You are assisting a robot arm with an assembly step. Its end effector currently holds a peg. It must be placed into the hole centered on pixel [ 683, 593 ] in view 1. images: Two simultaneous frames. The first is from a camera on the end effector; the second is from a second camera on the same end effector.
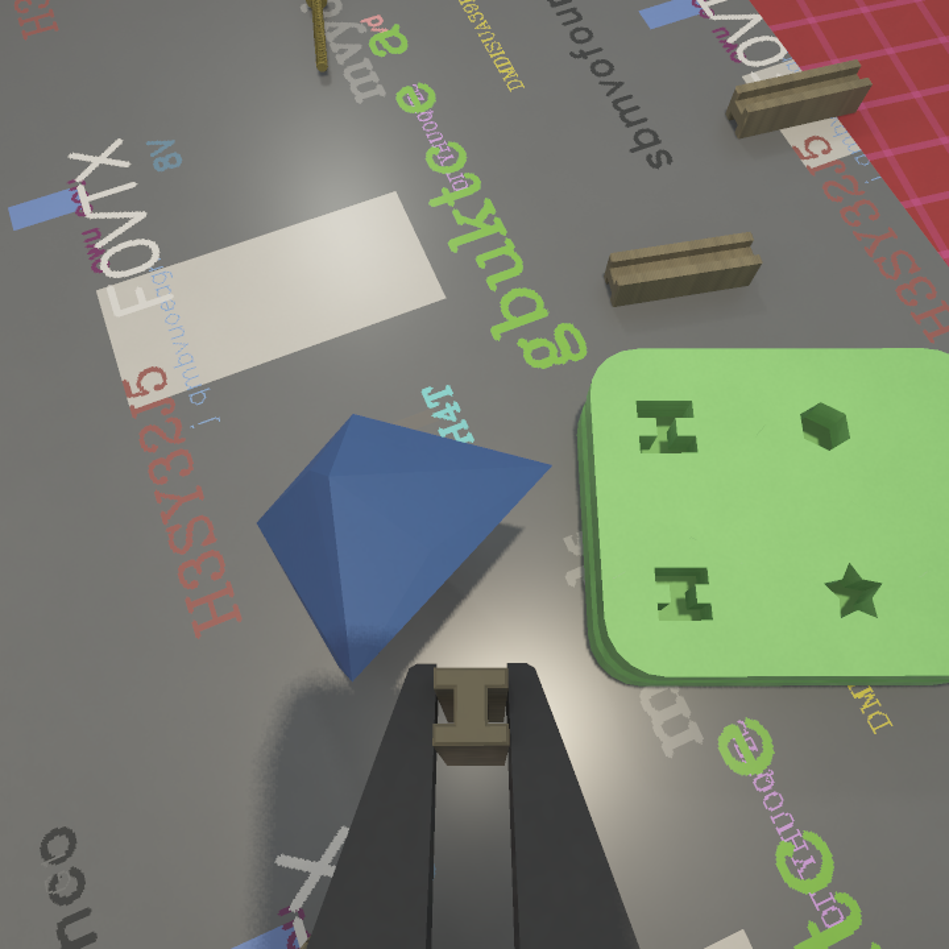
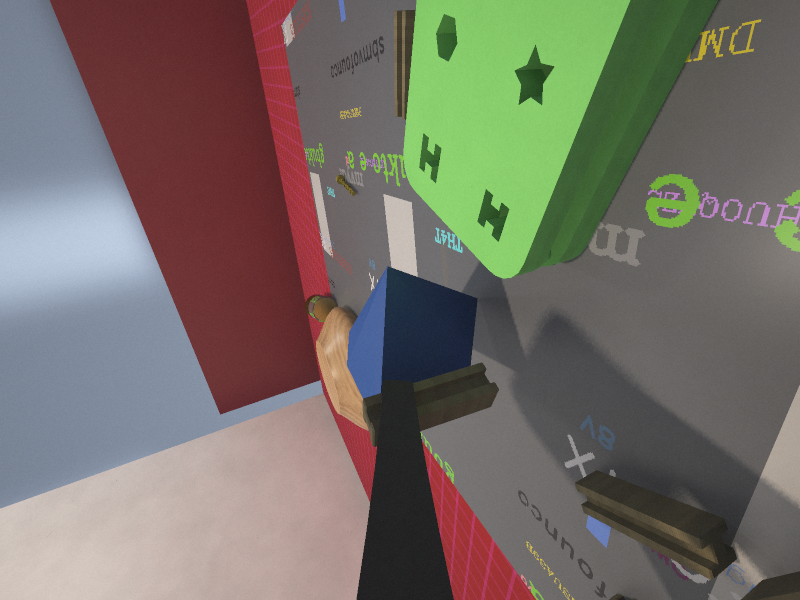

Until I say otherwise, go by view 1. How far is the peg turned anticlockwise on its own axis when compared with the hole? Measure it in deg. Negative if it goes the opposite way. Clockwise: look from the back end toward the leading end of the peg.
0
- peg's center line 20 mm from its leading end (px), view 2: (417, 407)
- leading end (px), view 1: (475, 736)
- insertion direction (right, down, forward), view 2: [0.90, -0.26, 0.35]
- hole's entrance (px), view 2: (492, 215)
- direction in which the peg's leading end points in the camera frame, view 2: [0.94, -0.21, 0.28]
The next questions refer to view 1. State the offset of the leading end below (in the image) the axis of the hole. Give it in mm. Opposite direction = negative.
+23.4
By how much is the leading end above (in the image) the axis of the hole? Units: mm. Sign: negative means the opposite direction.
-23.4
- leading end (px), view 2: (487, 384)
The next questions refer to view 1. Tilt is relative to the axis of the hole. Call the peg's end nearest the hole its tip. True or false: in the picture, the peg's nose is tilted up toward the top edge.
False
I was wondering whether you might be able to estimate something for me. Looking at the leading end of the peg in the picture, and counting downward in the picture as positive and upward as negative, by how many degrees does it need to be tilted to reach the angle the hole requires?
-5°
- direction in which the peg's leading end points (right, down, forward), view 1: [0.02, 0.42, 0.91]
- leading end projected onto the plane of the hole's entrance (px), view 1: (475, 736)
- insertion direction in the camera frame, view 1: [0.00, 0.34, 0.94]
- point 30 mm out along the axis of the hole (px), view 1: (741, 550)
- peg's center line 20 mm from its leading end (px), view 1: (473, 719)
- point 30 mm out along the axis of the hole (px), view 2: (377, 241)
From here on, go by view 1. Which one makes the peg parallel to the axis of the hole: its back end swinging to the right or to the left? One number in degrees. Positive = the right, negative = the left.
+1
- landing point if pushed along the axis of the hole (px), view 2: (509, 375)
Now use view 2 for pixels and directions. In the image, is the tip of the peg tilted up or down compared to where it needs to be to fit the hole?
down
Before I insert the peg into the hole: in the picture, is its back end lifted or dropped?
Lifted
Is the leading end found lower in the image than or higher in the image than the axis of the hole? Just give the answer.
lower
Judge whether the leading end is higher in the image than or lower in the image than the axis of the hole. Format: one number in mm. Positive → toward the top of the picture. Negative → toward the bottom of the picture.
-39.7
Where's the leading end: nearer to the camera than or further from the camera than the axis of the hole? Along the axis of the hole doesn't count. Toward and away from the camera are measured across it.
further
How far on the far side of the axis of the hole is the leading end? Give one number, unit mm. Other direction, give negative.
+15.9
